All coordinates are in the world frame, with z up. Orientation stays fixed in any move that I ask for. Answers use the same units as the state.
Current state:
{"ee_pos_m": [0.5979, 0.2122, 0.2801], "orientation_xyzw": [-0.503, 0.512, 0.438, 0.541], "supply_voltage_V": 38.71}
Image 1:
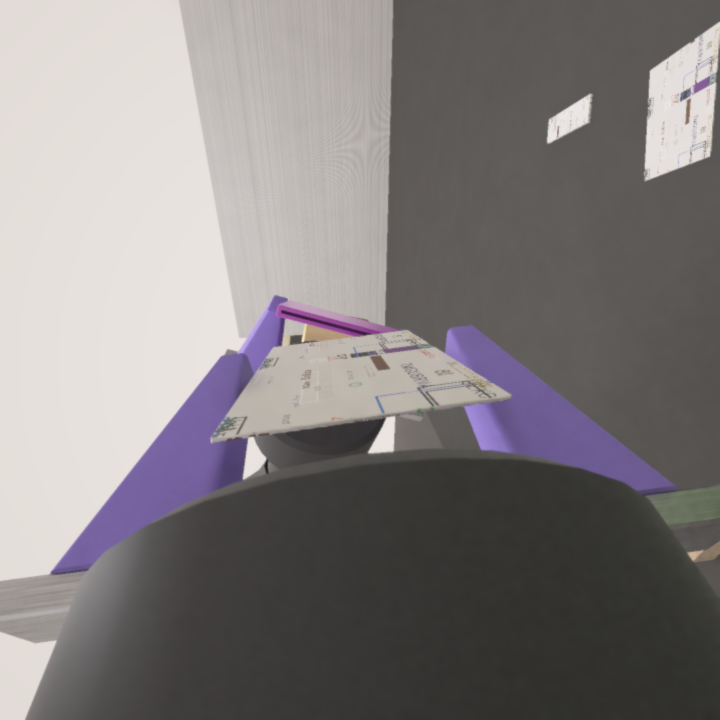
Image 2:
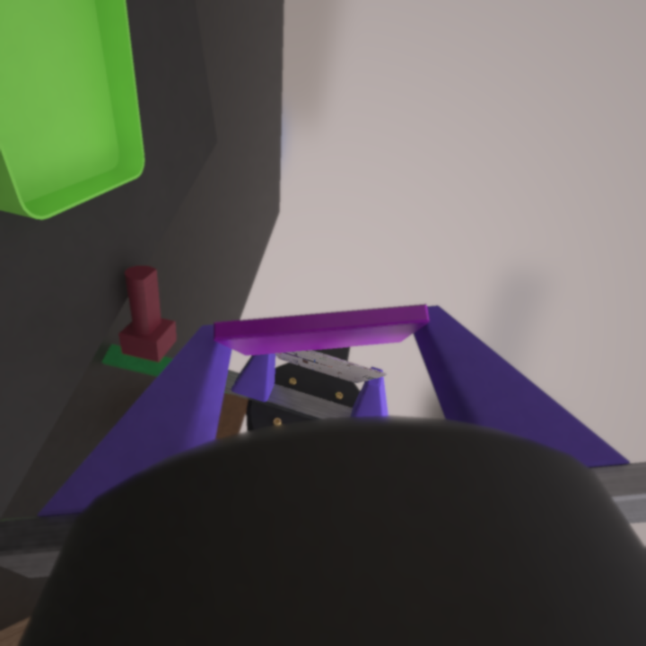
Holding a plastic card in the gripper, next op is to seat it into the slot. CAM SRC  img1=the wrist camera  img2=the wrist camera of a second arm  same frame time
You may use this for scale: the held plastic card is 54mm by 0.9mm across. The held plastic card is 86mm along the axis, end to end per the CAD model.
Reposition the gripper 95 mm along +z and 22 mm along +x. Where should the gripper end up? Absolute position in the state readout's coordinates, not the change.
[0.6199, 0.2122, 0.3751]
